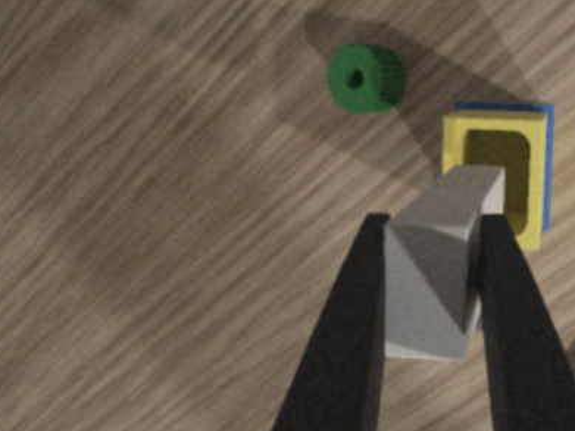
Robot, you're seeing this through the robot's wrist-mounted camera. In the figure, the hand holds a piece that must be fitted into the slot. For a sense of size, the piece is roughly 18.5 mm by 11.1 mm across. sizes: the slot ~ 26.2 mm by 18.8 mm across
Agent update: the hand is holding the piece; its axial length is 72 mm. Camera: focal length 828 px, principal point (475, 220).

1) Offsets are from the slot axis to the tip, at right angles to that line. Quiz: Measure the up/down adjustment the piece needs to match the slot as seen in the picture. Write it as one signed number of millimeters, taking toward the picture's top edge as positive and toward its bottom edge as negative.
+2.6 mm
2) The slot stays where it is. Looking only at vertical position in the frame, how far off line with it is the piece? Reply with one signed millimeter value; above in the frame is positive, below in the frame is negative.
-2.6 mm
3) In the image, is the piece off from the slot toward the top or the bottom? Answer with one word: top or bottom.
bottom
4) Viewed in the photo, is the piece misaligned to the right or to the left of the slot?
Left
